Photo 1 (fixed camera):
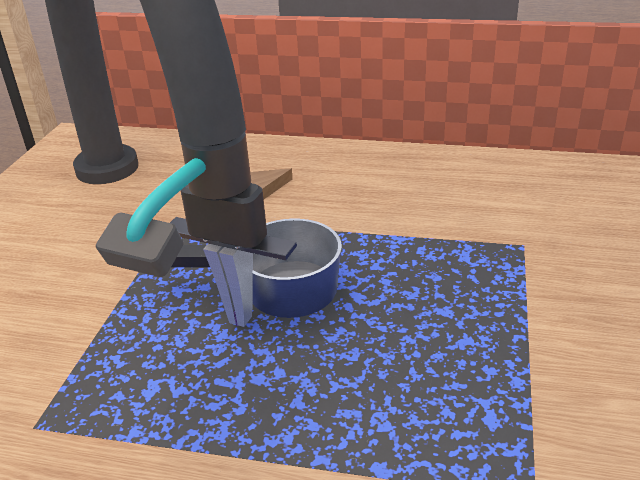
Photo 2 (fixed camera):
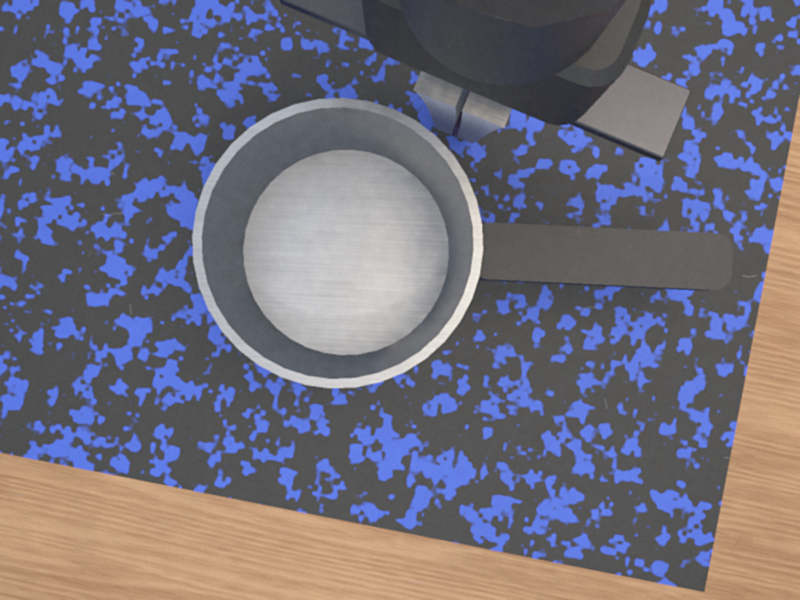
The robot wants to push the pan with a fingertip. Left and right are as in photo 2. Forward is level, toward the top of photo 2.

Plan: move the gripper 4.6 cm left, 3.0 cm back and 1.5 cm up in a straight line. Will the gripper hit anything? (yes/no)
yes
